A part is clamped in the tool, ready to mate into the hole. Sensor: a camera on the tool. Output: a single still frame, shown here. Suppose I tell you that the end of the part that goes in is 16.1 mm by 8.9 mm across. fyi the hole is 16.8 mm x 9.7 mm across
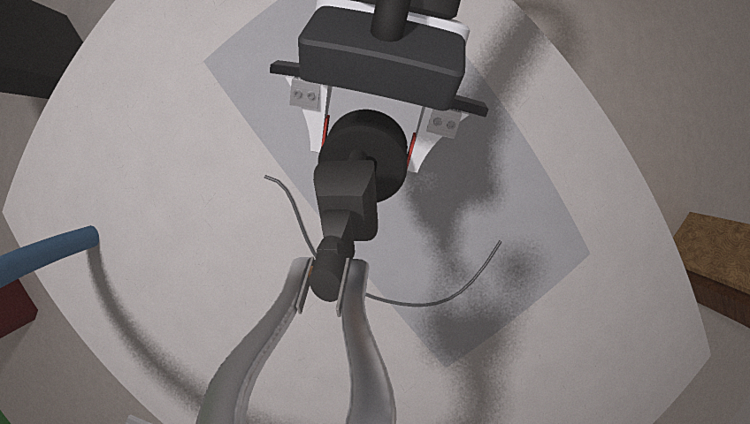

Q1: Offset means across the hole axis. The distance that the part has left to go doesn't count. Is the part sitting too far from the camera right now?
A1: No
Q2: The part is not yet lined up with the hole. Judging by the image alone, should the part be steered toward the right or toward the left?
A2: Toward the right
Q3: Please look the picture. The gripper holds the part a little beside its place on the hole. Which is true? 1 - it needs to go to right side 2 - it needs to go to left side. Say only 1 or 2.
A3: 1
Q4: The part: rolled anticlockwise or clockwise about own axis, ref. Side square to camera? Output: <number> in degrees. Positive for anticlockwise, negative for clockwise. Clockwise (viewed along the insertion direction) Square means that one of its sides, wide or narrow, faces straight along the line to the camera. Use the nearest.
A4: 18
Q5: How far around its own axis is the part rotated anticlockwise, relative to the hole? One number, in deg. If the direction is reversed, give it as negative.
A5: 14
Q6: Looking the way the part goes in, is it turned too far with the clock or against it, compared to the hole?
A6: Against it
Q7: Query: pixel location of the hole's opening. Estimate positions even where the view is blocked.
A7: [367, 168]
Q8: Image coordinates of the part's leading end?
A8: [358, 161]
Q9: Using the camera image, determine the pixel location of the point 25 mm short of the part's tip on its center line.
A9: [352, 184]
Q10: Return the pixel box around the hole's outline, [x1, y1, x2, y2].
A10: [358, 156, 377, 180]
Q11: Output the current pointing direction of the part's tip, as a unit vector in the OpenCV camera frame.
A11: [0.09, -0.60, 0.79]
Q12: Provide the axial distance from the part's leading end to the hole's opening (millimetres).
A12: 1.8
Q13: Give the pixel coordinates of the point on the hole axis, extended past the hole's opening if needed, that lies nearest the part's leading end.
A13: [367, 170]
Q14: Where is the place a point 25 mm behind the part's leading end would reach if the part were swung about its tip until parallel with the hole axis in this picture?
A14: [352, 184]
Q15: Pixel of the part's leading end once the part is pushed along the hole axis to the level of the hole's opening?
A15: [358, 159]
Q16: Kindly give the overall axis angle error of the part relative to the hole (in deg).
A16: 0
